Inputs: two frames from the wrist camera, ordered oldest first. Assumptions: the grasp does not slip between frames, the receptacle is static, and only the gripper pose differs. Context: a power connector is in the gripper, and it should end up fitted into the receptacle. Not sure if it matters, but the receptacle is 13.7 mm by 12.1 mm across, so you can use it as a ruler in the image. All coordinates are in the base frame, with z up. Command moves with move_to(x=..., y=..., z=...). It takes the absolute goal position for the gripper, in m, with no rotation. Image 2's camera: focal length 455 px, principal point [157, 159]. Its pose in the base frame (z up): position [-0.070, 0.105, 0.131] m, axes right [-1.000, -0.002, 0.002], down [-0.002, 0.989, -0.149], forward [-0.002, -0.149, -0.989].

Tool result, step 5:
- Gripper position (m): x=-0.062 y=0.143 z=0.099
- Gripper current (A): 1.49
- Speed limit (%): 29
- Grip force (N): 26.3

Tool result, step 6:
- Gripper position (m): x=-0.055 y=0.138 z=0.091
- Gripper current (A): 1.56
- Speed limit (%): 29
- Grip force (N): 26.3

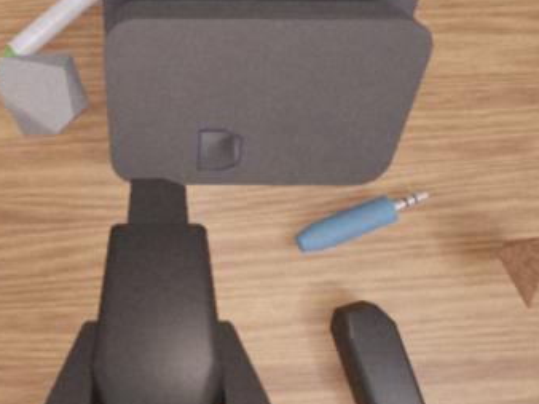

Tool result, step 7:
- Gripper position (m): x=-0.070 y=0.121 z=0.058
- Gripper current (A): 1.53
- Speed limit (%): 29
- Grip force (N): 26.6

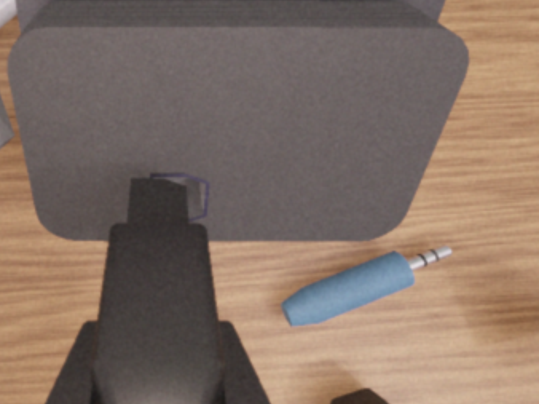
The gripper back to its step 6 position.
move_to(x=-0.055, y=0.138, z=0.091)
